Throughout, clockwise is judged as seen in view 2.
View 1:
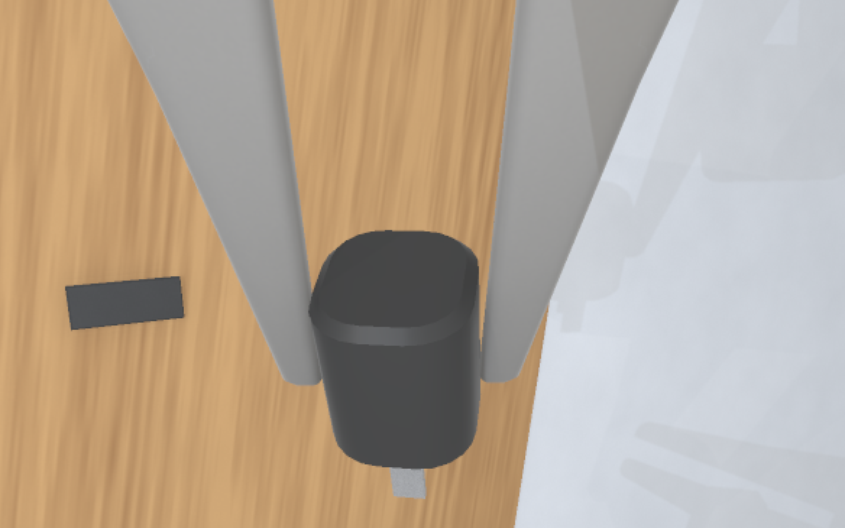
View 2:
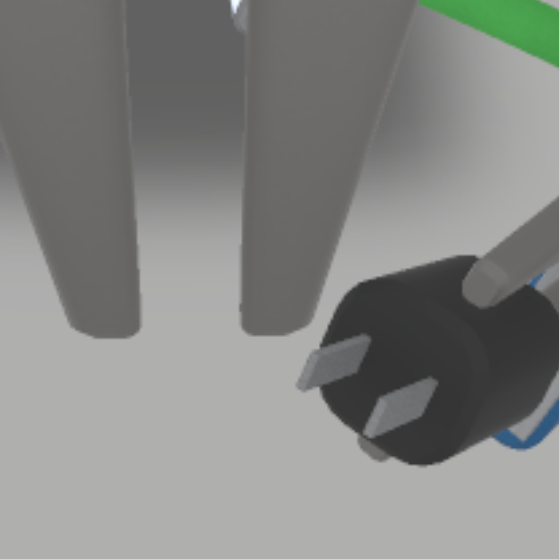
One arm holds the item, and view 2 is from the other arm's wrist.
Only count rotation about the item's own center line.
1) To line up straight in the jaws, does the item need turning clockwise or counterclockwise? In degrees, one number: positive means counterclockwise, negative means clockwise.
-9
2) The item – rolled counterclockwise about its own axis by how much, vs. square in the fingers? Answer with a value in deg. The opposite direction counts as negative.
9
